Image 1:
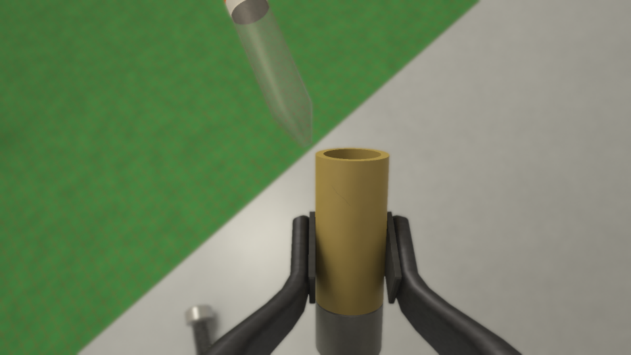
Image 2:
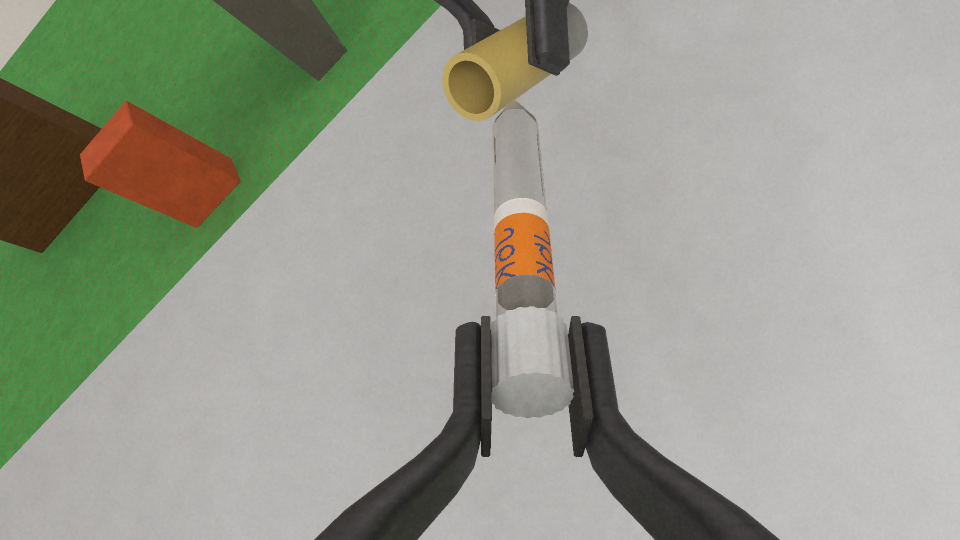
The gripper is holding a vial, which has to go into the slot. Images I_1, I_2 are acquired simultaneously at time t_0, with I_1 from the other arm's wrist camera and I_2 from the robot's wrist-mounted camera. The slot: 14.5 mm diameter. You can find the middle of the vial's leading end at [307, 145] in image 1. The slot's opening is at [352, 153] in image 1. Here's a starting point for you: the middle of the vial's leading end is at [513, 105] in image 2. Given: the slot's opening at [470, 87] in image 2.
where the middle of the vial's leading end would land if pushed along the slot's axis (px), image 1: [307, 148]
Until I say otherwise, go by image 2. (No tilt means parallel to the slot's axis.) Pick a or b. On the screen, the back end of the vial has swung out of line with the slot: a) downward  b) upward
a
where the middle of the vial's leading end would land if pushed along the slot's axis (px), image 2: [515, 104]
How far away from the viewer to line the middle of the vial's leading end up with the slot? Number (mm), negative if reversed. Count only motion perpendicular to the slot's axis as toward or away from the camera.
+10
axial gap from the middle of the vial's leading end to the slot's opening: 1 mm
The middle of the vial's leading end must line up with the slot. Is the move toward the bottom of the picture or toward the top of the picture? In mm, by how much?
10 mm up
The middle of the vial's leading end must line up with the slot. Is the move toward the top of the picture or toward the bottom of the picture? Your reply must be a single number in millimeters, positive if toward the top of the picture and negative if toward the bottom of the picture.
+10
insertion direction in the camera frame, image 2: [0.53, -0.52, 0.67]
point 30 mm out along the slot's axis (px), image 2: [402, 130]
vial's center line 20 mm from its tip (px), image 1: [279, 80]
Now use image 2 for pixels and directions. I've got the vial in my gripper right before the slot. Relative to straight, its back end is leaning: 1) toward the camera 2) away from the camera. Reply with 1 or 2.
1
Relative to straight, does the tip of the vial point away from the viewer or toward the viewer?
away
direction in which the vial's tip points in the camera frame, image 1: [0.38, 0.91, -0.18]
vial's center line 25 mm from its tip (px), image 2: [517, 165]
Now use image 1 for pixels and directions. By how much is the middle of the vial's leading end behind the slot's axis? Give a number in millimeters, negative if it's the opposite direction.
+7
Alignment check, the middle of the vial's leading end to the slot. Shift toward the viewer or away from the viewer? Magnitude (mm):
7 mm toward
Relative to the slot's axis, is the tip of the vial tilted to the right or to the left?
right
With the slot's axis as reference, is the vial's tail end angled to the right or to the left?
left
